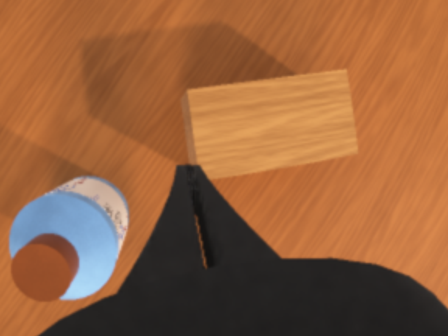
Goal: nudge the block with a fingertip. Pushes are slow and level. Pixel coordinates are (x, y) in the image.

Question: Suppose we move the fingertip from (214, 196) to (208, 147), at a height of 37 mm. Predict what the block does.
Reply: It slides, and turns clockwise by about 15° (seen from above).
